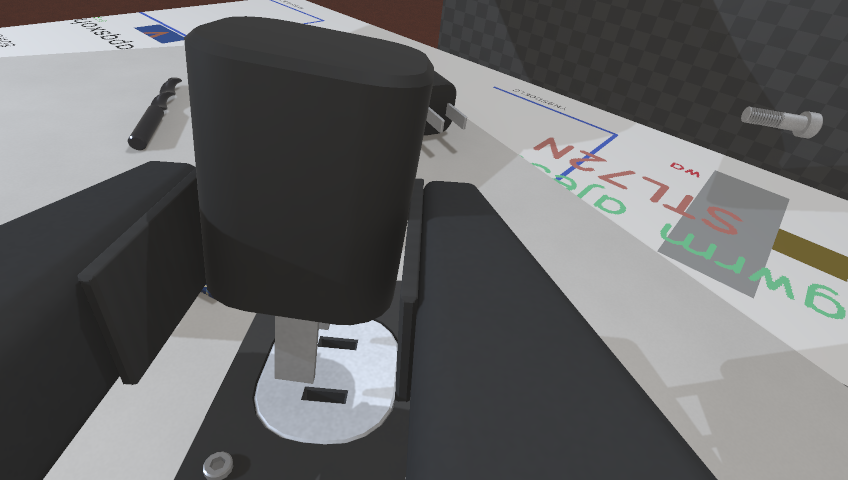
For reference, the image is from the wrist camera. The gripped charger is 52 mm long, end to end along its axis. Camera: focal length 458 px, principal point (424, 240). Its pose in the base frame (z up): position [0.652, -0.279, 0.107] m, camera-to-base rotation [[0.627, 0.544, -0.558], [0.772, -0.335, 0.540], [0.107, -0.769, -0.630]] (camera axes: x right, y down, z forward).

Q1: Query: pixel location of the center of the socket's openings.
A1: (331, 367)

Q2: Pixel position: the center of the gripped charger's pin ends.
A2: (304, 351)

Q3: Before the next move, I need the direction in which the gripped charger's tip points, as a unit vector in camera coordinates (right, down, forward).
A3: [-0.18, 0.83, 0.52]

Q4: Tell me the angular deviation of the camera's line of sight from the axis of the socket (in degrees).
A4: 42

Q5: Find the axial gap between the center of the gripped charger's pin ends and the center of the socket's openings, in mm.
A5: 6

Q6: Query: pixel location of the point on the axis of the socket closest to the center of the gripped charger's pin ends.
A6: (332, 345)

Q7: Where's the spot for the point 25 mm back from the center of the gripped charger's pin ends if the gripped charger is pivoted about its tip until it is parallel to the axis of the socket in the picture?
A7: (299, 231)

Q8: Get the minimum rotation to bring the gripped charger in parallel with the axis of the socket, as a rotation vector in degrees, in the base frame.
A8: [3, -2, 0]

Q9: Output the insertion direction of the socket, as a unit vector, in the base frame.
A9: [0.09, -0.08, -0.99]

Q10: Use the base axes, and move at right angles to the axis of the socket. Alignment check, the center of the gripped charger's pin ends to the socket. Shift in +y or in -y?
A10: +y

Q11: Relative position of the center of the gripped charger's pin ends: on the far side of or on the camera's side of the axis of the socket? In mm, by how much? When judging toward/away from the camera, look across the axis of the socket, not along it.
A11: 1 mm to the camera's side

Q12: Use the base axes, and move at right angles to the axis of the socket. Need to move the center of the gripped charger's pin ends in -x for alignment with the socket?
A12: no

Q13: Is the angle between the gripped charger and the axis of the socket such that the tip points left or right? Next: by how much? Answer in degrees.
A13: 4 degrees left

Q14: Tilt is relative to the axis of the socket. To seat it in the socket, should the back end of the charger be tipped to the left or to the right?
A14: left
